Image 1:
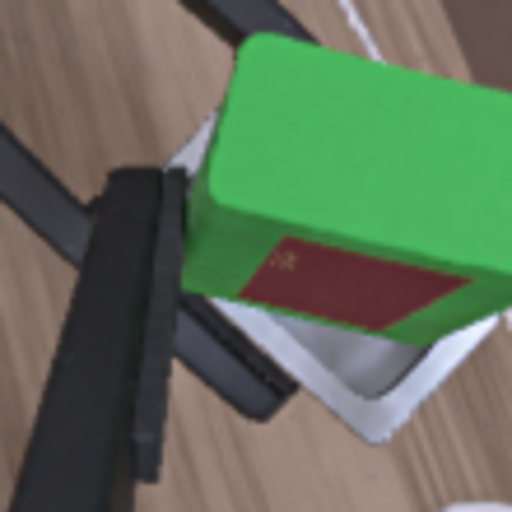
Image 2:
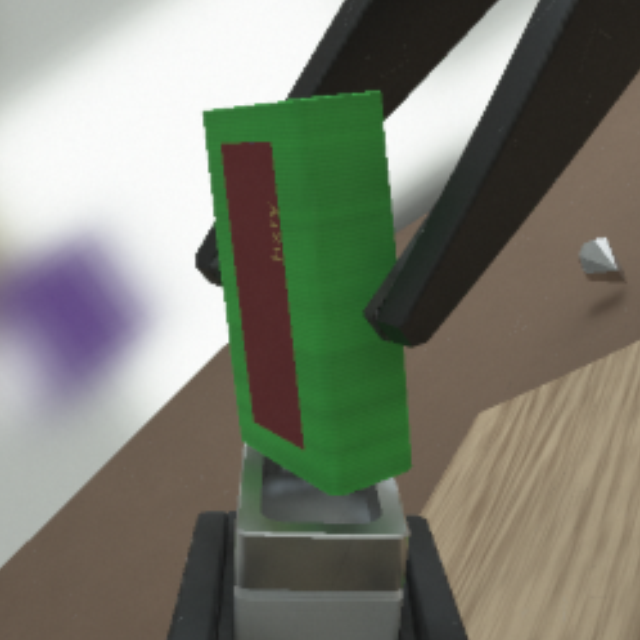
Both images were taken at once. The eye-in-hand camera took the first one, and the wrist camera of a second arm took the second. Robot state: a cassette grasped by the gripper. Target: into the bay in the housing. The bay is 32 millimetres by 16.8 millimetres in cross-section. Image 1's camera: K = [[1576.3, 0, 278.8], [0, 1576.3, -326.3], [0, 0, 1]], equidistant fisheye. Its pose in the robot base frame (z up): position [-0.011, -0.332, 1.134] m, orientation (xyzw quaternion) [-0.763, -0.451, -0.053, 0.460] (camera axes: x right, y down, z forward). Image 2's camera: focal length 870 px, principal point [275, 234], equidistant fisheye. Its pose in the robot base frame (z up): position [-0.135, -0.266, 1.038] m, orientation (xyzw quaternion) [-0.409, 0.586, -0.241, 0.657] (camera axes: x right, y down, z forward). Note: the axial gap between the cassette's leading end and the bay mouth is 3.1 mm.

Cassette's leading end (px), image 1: [316, 257]
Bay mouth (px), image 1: [318, 256]
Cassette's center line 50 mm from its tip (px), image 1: [407, 164]
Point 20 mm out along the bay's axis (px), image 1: [323, 244]
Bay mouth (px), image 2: [318, 472]
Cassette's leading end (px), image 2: [321, 453]
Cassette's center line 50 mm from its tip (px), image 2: [286, 115]
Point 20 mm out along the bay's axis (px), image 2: [324, 346]
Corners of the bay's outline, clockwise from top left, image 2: [264, 430], [364, 432], [384, 523], [259, 521]
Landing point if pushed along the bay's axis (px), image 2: [320, 472]
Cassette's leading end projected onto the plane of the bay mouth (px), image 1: [315, 258]
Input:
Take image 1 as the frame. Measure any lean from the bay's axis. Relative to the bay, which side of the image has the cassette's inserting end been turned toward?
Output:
Left
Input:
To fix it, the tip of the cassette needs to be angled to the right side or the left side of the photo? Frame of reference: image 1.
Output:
It needs to be angled to the right side.
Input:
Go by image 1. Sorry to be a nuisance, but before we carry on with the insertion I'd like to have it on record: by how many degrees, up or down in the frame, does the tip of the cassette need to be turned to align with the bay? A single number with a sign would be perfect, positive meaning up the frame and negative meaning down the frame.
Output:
+5°
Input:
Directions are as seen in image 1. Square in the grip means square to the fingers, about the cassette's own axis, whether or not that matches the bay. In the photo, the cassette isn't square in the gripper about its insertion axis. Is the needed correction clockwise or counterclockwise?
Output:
Counterclockwise
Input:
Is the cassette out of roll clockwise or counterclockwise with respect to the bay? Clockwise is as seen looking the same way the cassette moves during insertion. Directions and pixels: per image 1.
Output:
Counterclockwise
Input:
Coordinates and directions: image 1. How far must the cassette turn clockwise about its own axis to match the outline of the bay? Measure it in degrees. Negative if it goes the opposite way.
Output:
29
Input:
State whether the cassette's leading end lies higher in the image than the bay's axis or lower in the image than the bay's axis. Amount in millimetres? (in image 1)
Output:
Lower, 0.3 mm
